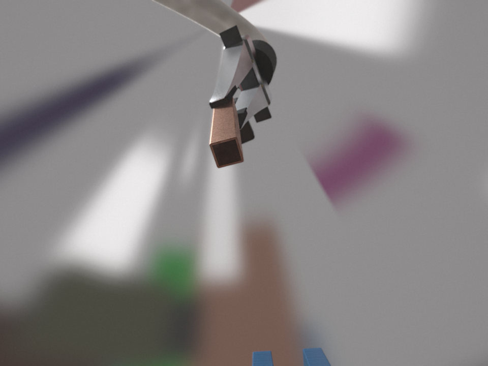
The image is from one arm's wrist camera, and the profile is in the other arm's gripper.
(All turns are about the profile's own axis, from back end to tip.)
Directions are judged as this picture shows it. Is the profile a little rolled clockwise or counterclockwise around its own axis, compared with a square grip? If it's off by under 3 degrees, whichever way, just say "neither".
Clockwise

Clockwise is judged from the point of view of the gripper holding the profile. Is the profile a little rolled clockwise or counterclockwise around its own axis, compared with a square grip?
Counterclockwise

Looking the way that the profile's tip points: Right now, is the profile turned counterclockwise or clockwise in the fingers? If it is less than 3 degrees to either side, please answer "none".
Counterclockwise

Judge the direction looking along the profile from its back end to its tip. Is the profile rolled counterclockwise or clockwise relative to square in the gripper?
Counterclockwise
